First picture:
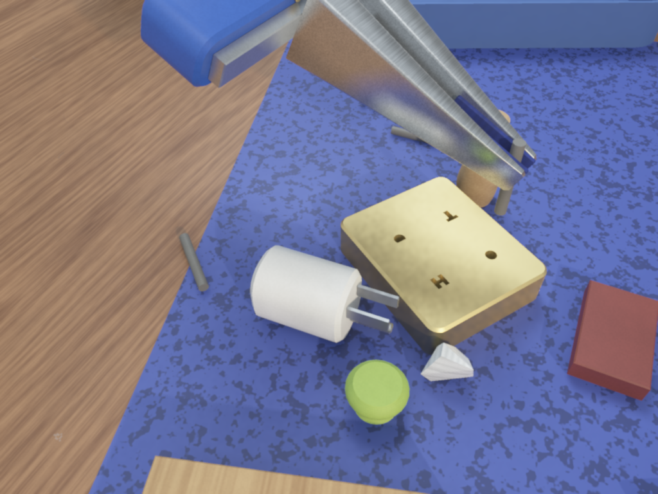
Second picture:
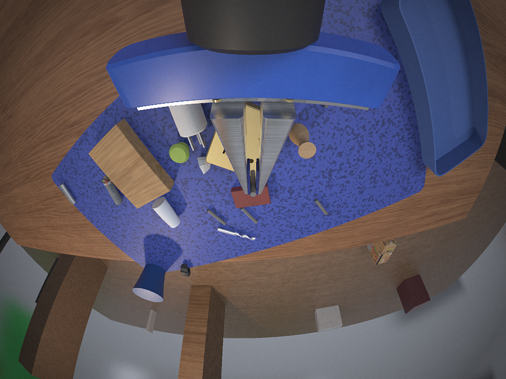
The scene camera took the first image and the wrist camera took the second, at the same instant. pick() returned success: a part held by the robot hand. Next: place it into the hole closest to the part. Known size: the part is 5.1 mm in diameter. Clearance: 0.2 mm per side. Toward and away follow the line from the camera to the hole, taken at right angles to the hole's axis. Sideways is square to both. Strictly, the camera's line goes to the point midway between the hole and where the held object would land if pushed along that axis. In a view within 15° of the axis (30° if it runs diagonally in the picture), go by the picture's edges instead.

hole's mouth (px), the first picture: [491, 254]
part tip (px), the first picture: [500, 211]
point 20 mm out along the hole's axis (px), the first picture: [500, 224]
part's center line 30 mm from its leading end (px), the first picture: [515, 156]
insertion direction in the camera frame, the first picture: [0.01, 0.67, 0.74]
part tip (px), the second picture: [252, 171]
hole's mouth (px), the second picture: [251, 161]
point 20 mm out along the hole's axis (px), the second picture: [251, 170]
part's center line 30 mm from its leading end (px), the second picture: [253, 189]
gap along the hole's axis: 25.5 mm
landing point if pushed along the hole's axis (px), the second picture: [252, 159]
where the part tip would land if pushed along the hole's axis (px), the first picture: [488, 250]
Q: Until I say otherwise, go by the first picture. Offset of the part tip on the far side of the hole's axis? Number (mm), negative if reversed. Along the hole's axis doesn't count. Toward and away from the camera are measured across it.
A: 2.2
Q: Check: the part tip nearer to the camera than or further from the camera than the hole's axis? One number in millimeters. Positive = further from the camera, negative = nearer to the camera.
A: 2.2
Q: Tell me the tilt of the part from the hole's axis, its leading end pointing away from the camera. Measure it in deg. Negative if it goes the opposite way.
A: 0
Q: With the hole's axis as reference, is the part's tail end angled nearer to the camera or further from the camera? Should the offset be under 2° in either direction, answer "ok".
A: ok
